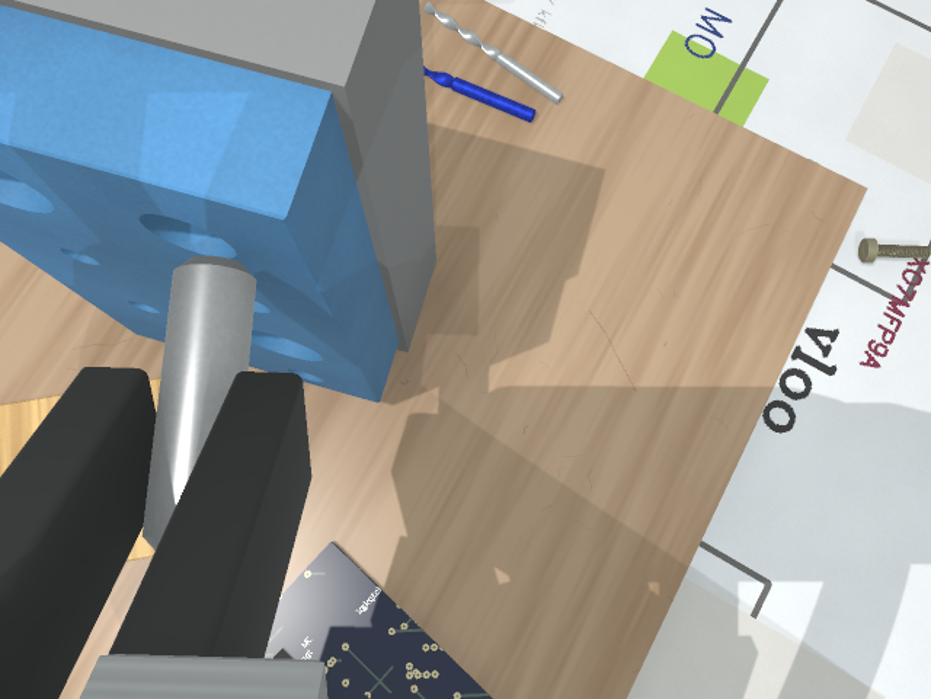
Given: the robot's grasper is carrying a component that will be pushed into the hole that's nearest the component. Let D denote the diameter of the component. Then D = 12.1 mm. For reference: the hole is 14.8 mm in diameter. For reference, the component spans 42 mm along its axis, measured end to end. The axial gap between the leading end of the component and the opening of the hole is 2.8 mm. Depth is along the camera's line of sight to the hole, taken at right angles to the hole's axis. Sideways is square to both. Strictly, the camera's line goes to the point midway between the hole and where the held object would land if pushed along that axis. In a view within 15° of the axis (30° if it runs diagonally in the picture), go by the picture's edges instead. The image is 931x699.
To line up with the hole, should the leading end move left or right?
left
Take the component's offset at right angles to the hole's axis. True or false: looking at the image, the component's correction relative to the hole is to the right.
False
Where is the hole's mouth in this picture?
(188, 237)
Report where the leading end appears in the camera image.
(216, 264)
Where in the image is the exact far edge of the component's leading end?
(213, 272)
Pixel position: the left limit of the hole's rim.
(139, 218)
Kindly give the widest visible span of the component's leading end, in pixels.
56 px
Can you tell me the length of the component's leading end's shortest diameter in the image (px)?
16 px
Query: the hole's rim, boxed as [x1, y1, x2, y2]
[139, 214, 235, 258]
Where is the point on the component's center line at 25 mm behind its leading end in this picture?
(199, 429)
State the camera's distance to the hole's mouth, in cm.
13.2 cm
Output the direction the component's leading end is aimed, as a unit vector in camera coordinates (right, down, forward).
[0.03, -0.97, 0.23]
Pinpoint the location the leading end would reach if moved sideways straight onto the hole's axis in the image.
(181, 253)
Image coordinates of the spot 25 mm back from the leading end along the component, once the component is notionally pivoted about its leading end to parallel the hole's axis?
(156, 423)
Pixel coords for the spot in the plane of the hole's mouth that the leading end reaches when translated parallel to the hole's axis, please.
(223, 248)
